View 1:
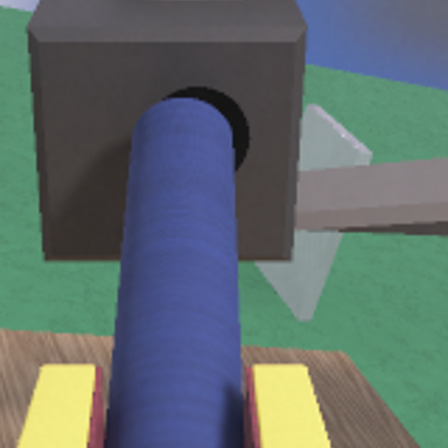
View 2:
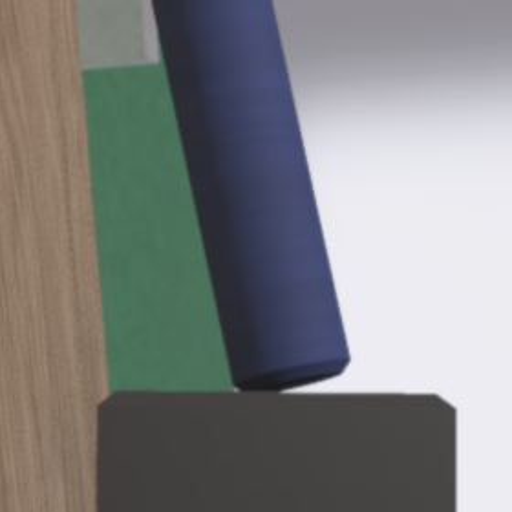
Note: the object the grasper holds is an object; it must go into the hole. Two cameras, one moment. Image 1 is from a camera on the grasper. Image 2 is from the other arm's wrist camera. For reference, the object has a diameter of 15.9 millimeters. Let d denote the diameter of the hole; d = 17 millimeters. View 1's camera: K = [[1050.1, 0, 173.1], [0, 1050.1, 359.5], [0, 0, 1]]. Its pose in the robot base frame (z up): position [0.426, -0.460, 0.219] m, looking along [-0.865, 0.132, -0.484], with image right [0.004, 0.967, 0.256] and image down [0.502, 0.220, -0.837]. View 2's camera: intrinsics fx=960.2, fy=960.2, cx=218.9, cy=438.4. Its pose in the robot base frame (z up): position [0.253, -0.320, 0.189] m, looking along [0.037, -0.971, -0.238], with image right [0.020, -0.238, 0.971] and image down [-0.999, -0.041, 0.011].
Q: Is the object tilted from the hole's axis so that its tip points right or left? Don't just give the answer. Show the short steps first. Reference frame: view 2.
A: Tip at [294, 384]
50 mm back along its center line: [215, 21]
If it were straight, that would be at [295, 10]
The difference has a component of 79.5 px left
At about 7.48 px/mm, that's 79.5 / 7.48 = 10.6 mm
Its rear end leans asin(10.6 / 50) = 12° that way, so its tip points right
=> right

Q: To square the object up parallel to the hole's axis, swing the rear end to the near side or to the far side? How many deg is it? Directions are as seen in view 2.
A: 0 deg

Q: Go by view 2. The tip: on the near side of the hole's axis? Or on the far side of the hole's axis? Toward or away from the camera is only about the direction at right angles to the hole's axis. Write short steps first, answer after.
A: View 2: tip at [294, 384], hole at [288, 402]
View 1: tip at [182, 138], hole at [197, 138]
Let g be the gap along the axis, d the offset away from view 2's camera, and s the offset to the right in view 2
s ≈ 0.8 mm
In view 2 it looks 2.4 mm out along the axis: 1.0 g - 0.08 d = 2.4
In view 1 it looks -2.3 mm across the axis (right is positive): -0.99 d + 0.16 s = -2.3
Solving: g = 2.6 mm, d = 2.5 mm
=> far side
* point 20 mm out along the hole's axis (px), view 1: [199, 185]
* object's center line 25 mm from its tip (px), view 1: [180, 232]
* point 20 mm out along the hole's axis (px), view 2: [288, 248]
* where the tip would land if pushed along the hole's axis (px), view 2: [294, 403]
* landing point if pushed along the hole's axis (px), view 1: [182, 132]

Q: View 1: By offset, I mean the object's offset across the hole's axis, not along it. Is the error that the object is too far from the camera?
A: No

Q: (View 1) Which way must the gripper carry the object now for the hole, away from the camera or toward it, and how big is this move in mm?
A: Away from the camera, 1.1 mm.
